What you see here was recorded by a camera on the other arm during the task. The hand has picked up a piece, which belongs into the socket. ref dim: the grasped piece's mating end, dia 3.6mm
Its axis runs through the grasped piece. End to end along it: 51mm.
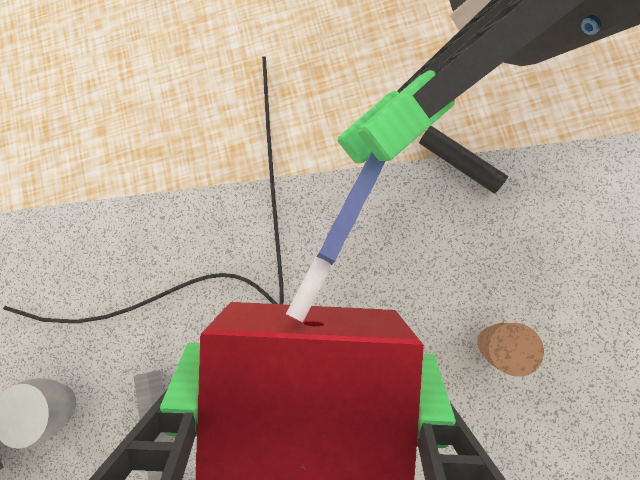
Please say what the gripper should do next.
Swing the piece's rear end 25° left and 19° closer to the camera, pivoting on its tip. Move the piece 3.8 mm right and 0.8 mm farther from the camera. Then push it straight in.
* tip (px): [294, 318]
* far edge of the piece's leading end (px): [293, 318]
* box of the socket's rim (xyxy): [303, 320, 323, 326]
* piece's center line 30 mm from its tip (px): [362, 187]
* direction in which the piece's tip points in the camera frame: [-0.45, 0.86, -0.24]
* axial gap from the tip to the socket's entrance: 1.0 mm
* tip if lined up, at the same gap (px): [314, 318]
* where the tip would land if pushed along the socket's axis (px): [293, 323]
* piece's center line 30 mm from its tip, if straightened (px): [302, 158]
